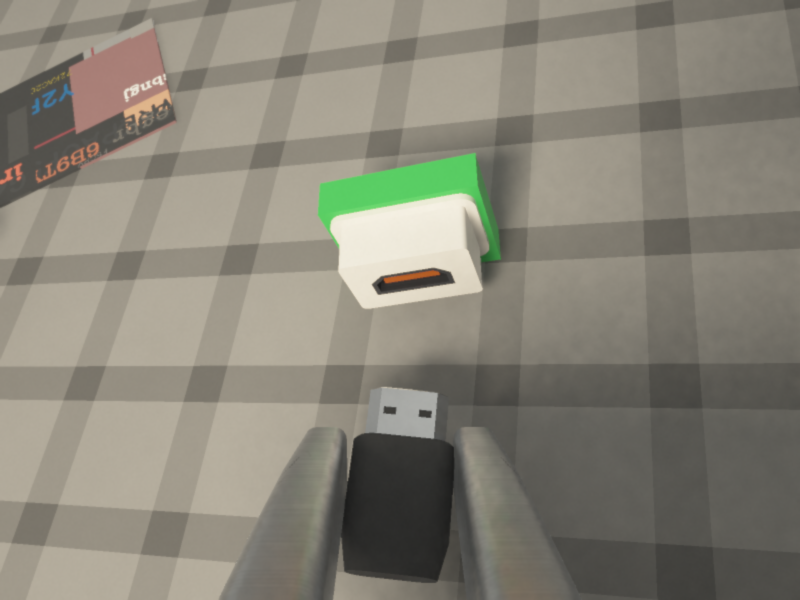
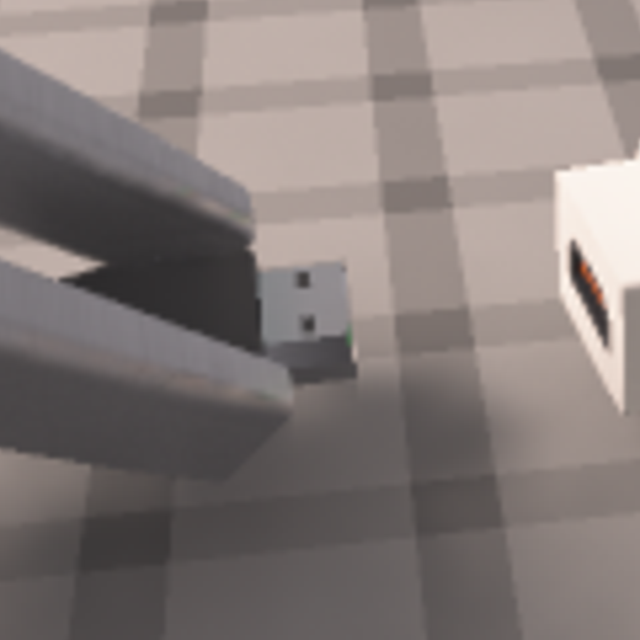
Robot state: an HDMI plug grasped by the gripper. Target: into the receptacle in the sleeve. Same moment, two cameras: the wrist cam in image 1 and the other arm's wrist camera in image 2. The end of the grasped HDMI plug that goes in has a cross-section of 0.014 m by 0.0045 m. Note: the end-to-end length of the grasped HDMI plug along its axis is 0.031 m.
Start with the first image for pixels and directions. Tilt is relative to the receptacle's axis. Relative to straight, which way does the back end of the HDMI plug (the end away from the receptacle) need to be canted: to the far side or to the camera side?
Camera side

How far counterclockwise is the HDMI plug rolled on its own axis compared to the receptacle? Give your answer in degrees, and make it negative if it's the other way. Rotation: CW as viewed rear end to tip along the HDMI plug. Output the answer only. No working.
-16

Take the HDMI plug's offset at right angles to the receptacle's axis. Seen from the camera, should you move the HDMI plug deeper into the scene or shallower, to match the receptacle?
Deeper

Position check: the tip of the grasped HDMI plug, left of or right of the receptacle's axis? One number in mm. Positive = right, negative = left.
-1

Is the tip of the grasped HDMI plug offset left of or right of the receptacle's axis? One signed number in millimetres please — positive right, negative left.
-1

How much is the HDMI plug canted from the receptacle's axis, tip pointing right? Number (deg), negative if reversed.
6
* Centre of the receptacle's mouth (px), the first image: [411, 280]
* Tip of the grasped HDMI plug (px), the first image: [409, 393]
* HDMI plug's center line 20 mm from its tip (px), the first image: [398, 506]
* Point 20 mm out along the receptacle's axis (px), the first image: [412, 372]
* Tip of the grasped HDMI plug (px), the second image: [350, 311]
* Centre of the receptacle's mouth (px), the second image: [588, 290]
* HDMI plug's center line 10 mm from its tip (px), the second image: [251, 324]
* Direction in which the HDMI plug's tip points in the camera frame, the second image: [0.99, -0.13, 0.11]
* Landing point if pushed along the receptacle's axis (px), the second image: [588, 272]
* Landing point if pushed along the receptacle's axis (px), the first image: [408, 274]
